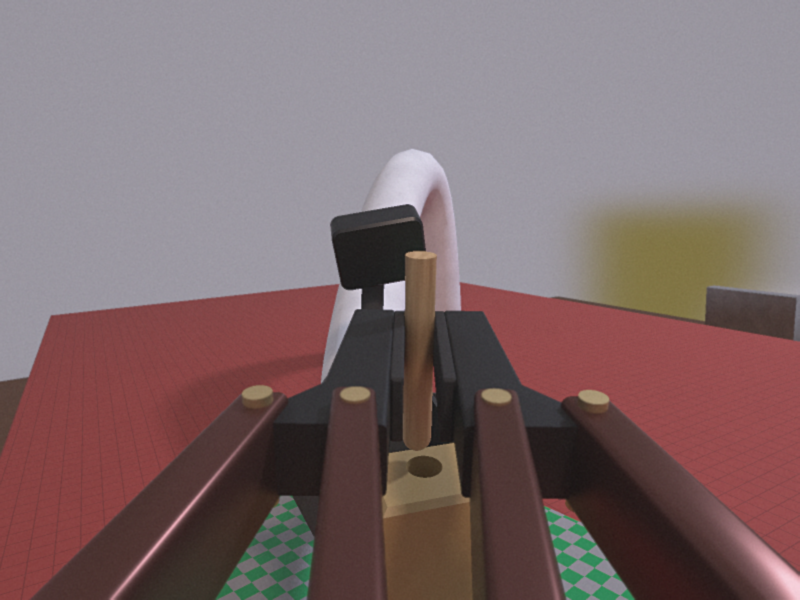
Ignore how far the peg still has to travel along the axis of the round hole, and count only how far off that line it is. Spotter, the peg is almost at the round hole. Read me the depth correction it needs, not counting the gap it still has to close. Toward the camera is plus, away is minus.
+2.8 mm

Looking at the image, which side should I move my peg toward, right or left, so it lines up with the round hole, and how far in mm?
Right, 2.0 mm

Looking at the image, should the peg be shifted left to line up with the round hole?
No

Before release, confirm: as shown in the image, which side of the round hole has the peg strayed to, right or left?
Left
